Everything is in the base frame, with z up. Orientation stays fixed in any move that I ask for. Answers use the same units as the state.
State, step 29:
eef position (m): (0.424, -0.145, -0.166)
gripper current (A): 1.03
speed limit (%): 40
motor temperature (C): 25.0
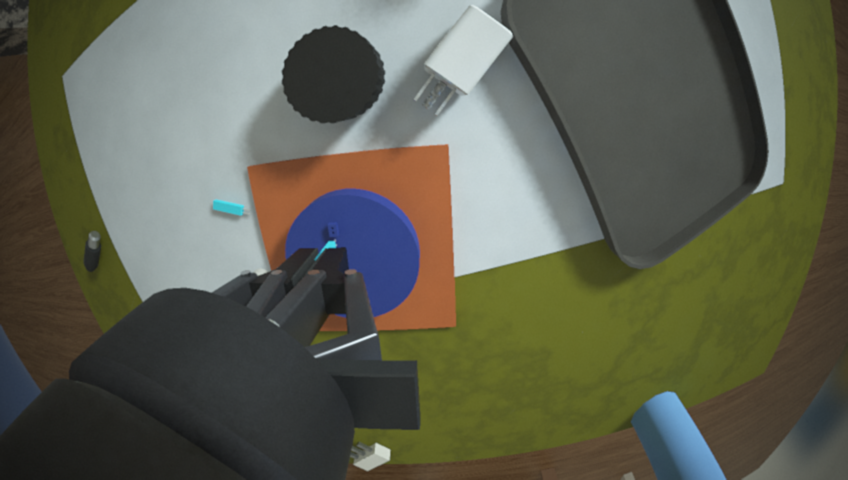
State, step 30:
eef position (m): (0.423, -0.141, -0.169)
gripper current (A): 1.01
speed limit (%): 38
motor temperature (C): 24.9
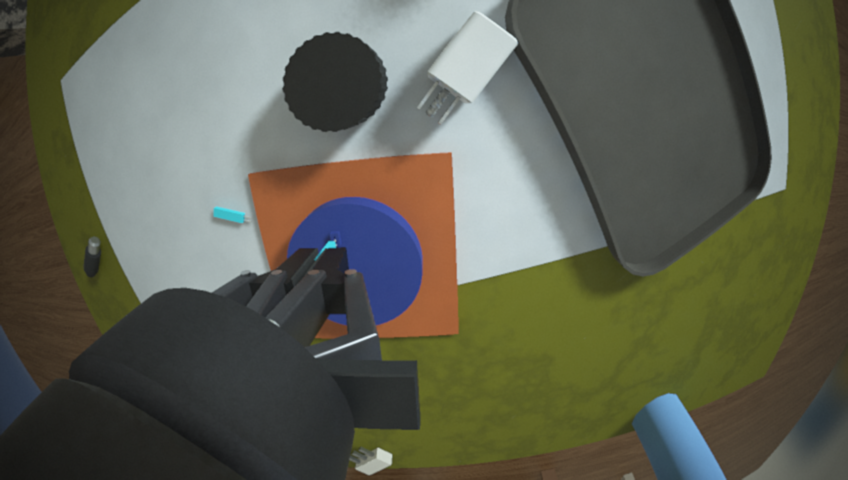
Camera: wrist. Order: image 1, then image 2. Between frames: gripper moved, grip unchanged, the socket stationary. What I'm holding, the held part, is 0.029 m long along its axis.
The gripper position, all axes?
(0.423, -0.141, -0.169)

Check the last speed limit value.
38%

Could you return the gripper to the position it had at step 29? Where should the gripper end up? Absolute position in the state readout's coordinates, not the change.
(0.424, -0.145, -0.166)

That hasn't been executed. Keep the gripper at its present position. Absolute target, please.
(0.423, -0.141, -0.169)

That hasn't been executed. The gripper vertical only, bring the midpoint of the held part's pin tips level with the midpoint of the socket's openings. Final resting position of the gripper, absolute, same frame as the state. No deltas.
(0.423, -0.141, -0.169)
